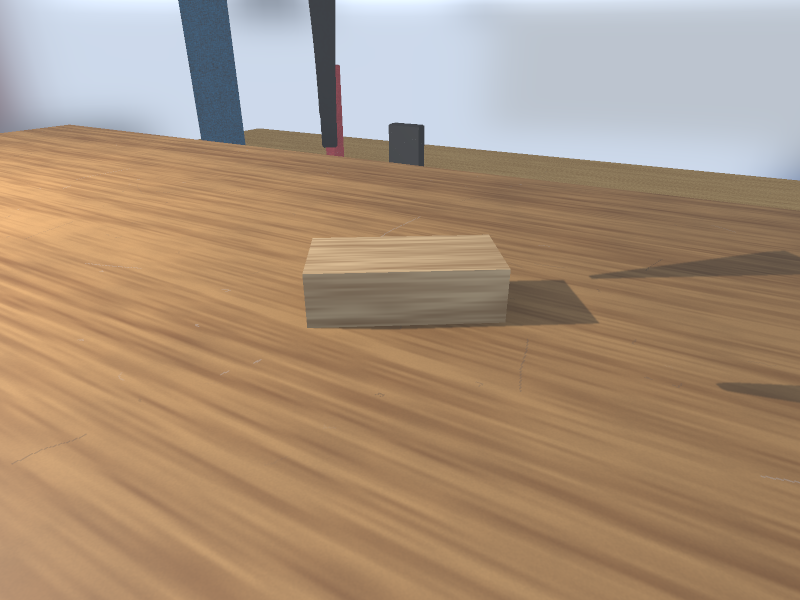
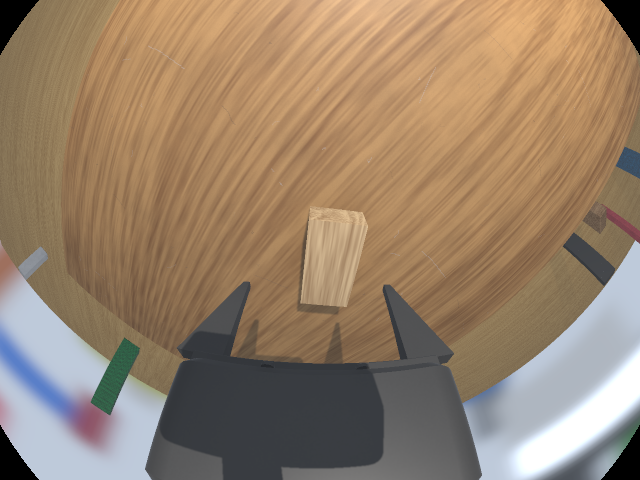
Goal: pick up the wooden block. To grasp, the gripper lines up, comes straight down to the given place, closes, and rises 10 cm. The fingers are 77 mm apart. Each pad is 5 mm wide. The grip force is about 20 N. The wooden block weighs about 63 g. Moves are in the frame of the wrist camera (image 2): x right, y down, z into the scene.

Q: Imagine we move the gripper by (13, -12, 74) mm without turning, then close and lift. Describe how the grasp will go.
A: It's held firmly, and lifts cleanly.

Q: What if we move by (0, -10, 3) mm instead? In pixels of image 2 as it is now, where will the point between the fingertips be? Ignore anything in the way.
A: (316, 268)

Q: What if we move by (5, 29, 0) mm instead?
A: (325, 333)
